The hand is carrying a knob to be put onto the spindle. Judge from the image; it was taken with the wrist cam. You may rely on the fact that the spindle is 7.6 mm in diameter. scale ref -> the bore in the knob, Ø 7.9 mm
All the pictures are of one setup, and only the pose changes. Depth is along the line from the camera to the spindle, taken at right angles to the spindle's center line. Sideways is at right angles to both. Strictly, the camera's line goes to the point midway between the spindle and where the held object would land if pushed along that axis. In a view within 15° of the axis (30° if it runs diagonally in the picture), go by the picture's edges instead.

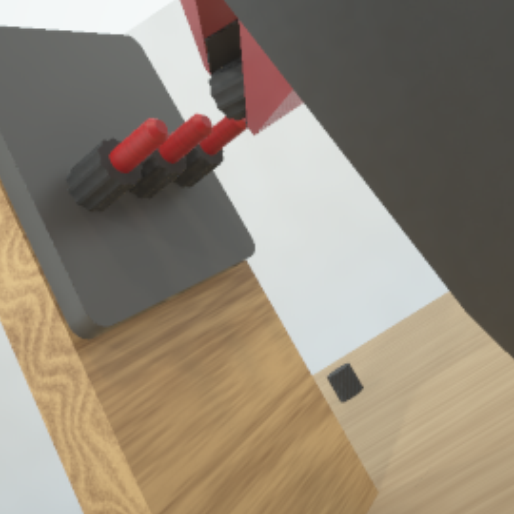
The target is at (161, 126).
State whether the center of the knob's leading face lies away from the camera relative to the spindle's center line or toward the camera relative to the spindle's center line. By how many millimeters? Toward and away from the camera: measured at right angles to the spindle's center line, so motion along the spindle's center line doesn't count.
Away, 12 mm

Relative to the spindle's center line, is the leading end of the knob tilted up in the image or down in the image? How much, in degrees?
Up, 11°
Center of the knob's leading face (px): (226, 95)

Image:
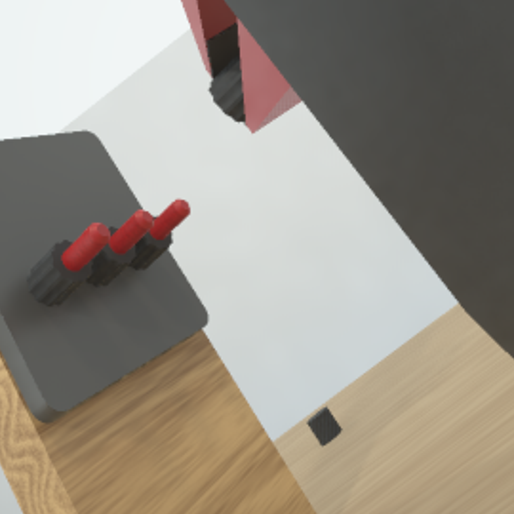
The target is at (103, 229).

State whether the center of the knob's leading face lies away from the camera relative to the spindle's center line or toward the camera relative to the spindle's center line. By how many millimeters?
0 mm

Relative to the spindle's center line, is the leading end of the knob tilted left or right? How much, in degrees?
0°

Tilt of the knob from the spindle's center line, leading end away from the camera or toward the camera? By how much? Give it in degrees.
0°
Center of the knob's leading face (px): (230, 102)

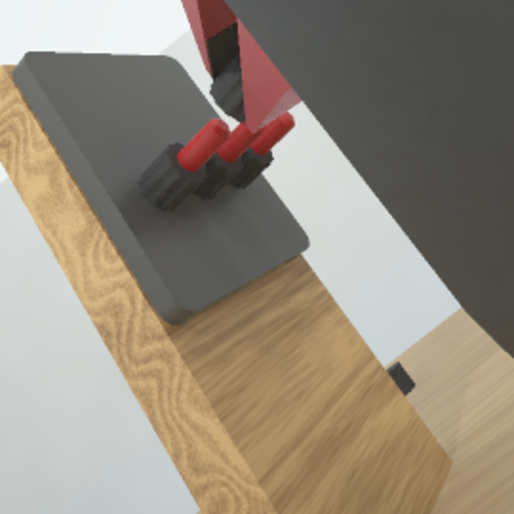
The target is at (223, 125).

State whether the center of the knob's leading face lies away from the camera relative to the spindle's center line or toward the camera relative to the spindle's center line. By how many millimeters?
Toward, 9 mm

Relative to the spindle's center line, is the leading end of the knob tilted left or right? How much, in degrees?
Right, 2°

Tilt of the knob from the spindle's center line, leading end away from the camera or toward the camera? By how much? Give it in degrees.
Toward, 1°
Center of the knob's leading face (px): (231, 103)

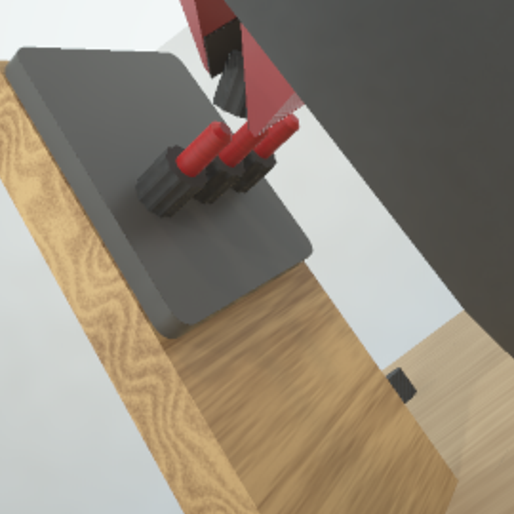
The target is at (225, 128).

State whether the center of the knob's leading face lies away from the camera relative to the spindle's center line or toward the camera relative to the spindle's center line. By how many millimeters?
Toward, 1 mm

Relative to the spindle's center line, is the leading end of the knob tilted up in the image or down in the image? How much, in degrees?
Down, 25°

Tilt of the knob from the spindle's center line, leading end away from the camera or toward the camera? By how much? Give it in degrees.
Toward, 10°
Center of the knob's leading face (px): (238, 109)

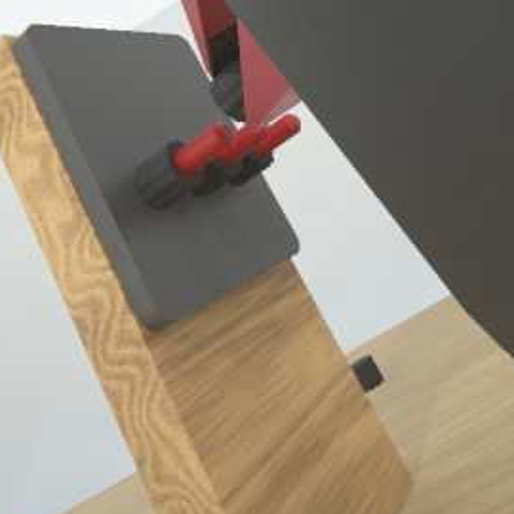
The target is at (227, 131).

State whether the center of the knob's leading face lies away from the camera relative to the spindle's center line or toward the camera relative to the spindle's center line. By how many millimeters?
0 mm

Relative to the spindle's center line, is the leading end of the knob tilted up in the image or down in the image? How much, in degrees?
Down, 7°

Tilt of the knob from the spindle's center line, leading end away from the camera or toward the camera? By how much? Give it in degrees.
Toward, 2°
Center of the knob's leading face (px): (230, 102)

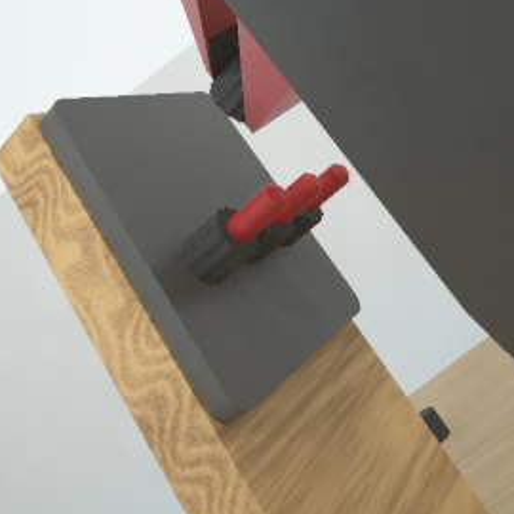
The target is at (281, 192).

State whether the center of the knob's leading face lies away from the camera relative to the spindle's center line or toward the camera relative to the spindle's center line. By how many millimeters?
Away, 9 mm

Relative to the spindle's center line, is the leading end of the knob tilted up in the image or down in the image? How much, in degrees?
Down, 3°
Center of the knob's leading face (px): (231, 103)

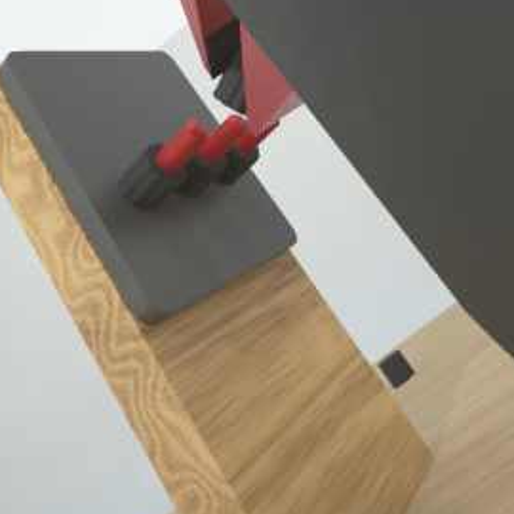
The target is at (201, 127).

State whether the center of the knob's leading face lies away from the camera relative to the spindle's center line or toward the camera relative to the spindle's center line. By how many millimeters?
Toward, 7 mm

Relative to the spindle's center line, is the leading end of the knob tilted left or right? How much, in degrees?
Right, 16°

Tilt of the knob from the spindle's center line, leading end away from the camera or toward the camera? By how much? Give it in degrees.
Toward, 19°
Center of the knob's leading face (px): (237, 107)

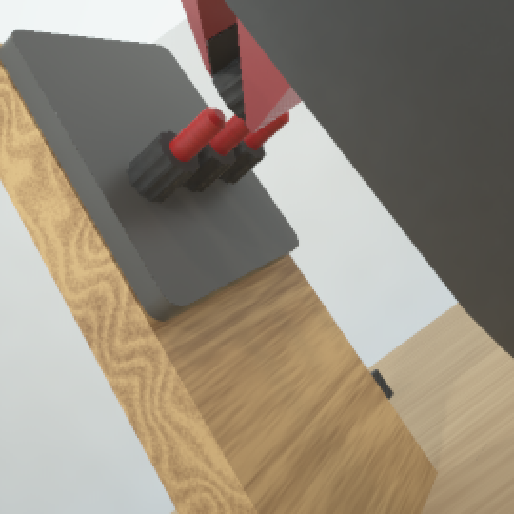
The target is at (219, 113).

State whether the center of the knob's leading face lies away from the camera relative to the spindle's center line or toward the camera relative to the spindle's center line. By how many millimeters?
Toward, 3 mm

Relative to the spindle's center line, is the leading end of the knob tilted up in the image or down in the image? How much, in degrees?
Up, 6°

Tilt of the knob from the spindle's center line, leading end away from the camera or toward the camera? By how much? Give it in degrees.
Toward, 8°
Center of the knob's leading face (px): (230, 98)
